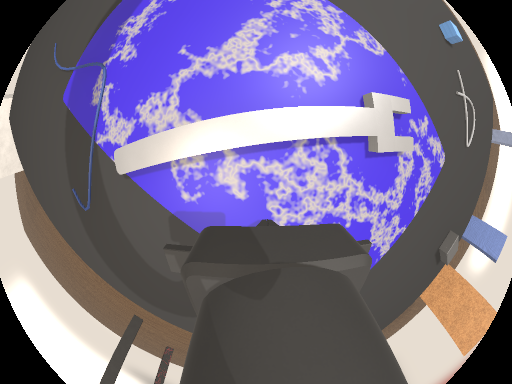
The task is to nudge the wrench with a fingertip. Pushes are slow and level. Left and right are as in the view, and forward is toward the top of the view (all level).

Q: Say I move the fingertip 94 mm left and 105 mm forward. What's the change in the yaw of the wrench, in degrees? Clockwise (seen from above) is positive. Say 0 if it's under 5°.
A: 17
